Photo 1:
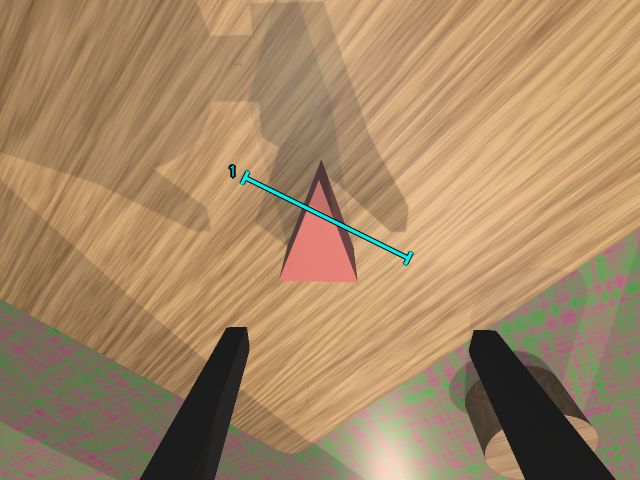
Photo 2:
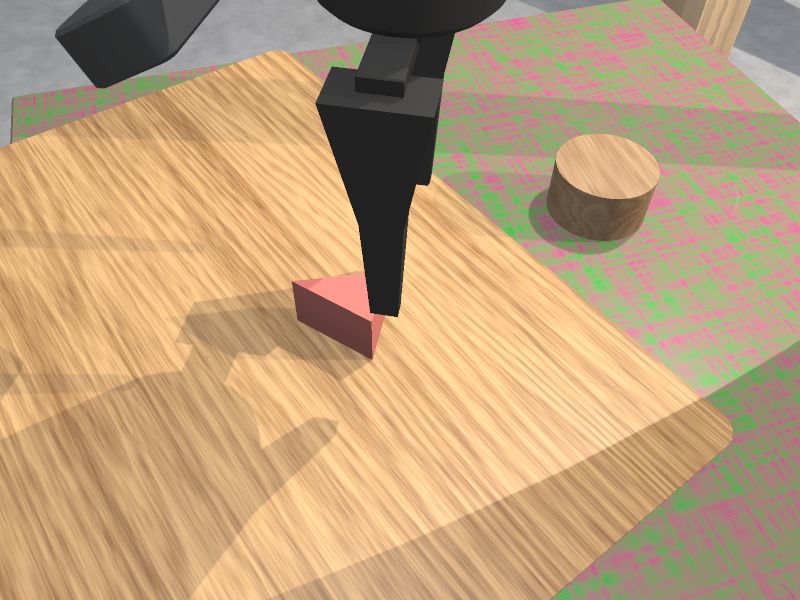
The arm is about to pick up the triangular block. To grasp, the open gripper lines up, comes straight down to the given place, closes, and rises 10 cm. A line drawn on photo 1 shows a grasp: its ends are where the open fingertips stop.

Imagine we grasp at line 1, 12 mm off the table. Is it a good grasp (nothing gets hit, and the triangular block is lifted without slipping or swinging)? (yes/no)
yes
